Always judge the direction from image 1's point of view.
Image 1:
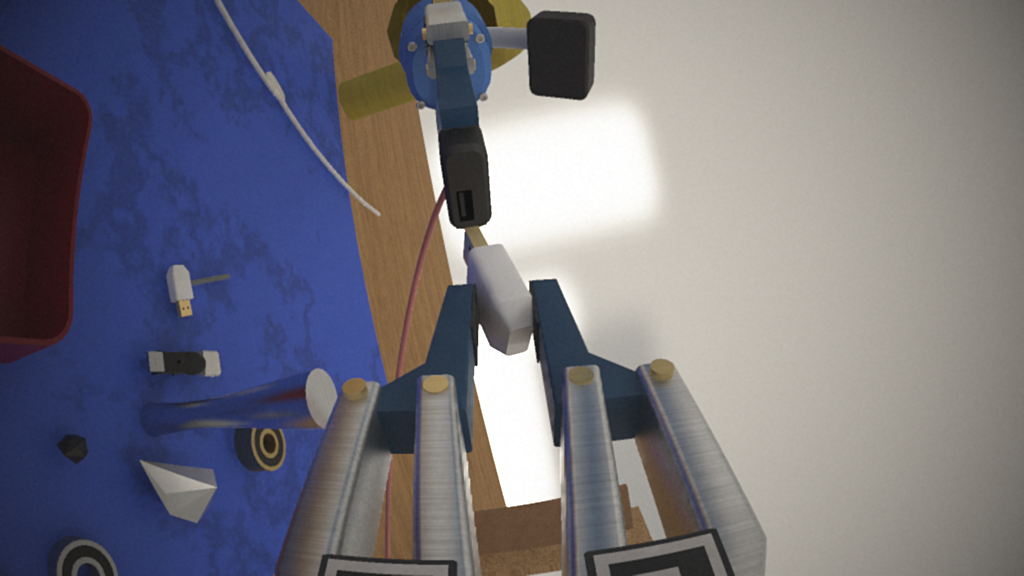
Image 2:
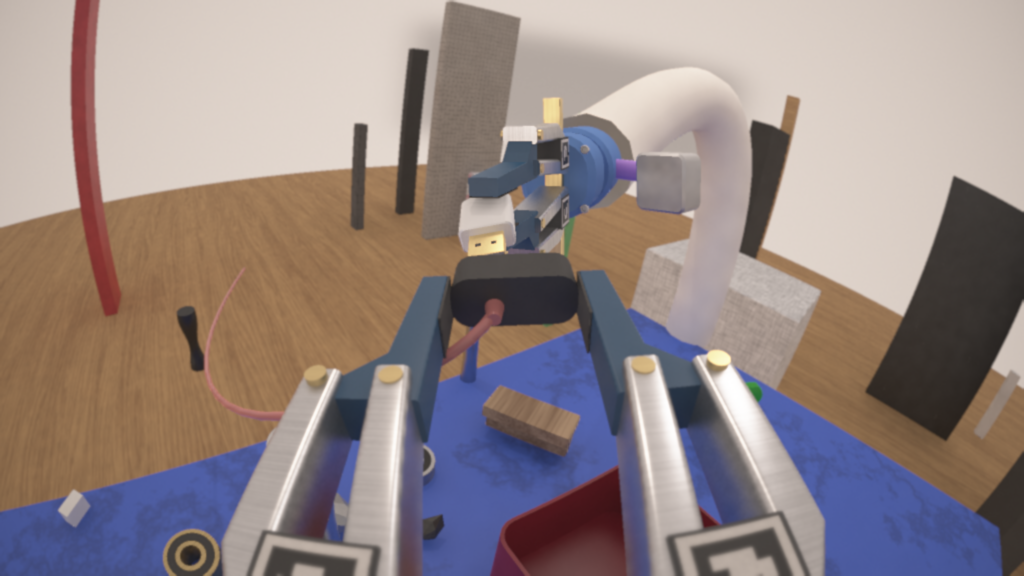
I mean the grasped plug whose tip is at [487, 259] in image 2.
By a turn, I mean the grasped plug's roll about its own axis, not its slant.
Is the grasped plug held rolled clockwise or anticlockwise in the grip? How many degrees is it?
9° clockwise
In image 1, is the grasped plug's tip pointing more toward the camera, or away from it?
Away
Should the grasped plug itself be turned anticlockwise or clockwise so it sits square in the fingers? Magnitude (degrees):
9° anticlockwise
